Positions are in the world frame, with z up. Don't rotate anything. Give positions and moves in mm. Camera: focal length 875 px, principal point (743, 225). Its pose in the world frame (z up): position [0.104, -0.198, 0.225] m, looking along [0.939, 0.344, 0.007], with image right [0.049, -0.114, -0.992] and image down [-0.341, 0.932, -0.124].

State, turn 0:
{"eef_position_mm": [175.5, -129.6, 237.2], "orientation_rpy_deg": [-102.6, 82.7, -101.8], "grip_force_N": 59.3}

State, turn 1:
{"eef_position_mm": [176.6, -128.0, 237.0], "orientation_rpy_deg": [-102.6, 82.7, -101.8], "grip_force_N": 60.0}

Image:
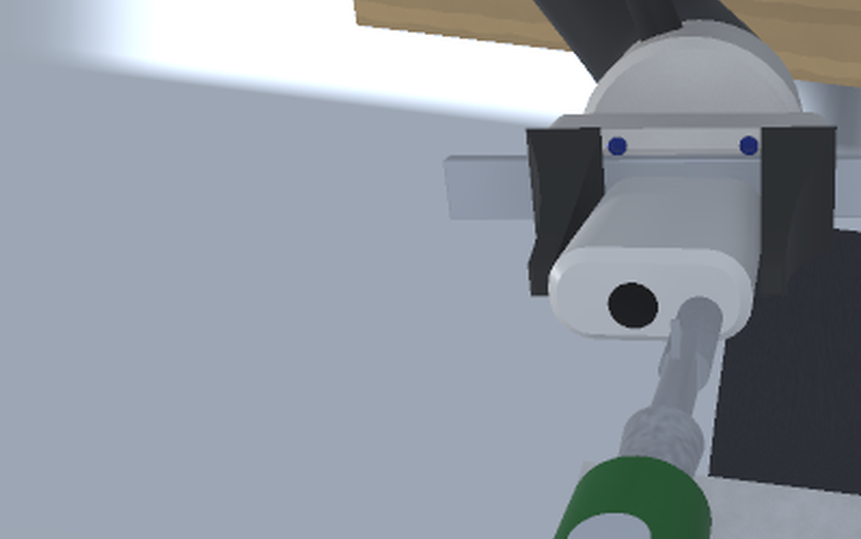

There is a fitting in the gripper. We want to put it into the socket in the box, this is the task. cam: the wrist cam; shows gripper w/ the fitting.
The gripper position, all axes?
[176.6, -128.0, 237.0]
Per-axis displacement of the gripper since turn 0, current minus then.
[1.1, 1.6, -0.2]
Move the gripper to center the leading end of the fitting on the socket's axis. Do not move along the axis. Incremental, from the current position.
[0.3, 2.9, 13.2]
